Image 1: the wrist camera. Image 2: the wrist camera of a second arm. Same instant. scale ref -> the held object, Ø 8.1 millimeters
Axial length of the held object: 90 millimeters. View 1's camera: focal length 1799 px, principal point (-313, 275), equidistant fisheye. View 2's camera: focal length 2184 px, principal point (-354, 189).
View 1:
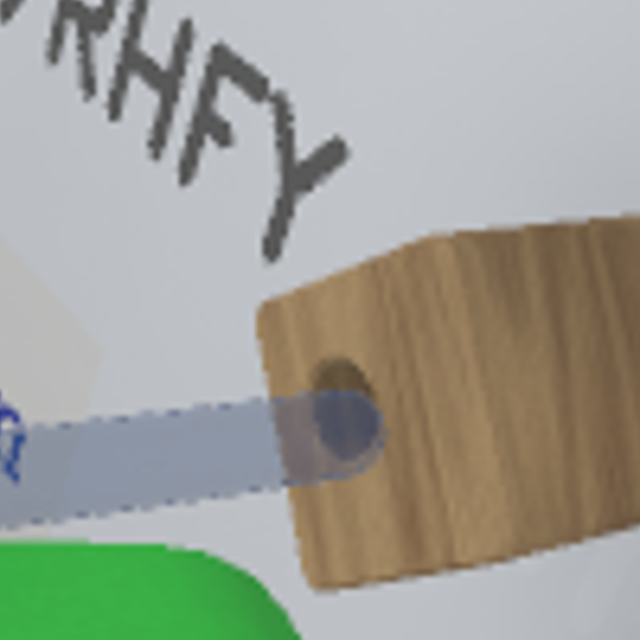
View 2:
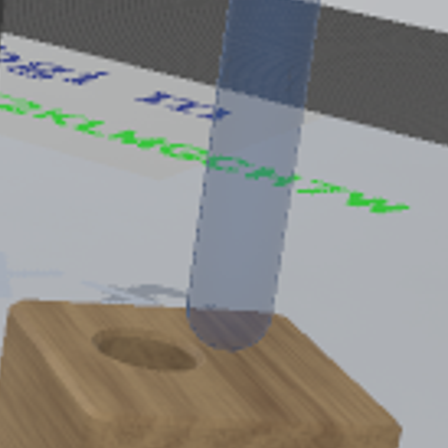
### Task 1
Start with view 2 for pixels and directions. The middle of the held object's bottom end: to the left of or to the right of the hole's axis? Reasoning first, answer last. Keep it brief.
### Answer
Leading end at (223, 347), hole at (148, 349)
Gap along the axis ≈ 1.6 mm
Pushed straight in, it lands at (220, 362)
Its miss has a component of 73.5 px to the right
Scale that way ≈ 10.52 px/mm
Offset = 73.5 / 10.52 = 7.0 mm
So: right
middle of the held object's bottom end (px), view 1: (374, 429)
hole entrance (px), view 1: (339, 411)
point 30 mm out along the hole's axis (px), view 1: (83, 451)
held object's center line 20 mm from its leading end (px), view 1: (201, 453)
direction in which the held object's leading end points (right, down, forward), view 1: [0.95, -0.06, 0.31]
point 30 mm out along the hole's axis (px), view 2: (201, 54)
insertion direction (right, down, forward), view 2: [-0.10, 0.95, 0.30]
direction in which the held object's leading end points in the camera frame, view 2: [-0.06, 0.96, 0.28]
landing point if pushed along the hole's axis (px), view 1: (386, 426)
